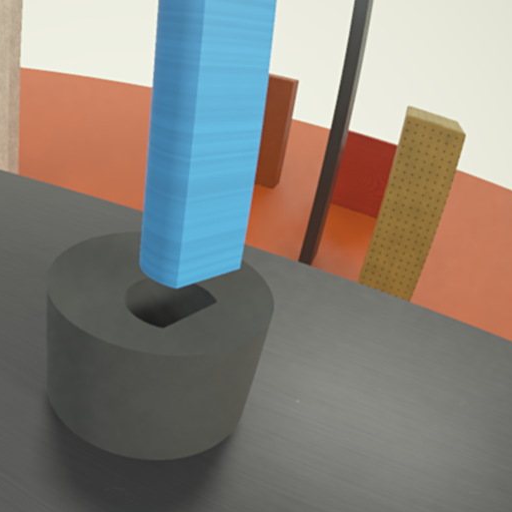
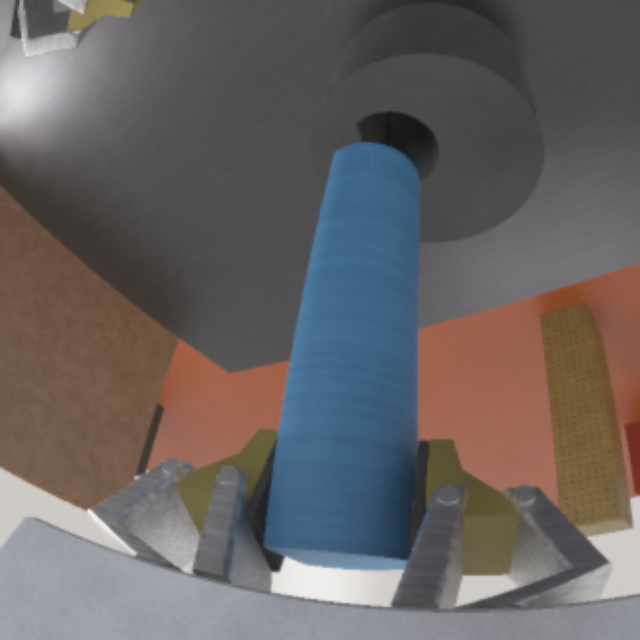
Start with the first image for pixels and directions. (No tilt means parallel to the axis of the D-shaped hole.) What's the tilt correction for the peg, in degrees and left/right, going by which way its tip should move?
2° left
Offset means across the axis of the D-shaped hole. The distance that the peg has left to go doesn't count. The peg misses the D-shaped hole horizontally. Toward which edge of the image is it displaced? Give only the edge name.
right
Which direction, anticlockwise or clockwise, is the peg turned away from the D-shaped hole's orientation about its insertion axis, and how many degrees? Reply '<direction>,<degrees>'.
clockwise,7
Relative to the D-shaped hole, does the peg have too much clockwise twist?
Yes.
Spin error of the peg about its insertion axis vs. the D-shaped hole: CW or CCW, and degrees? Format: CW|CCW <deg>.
CW 7
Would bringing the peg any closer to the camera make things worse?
Yes
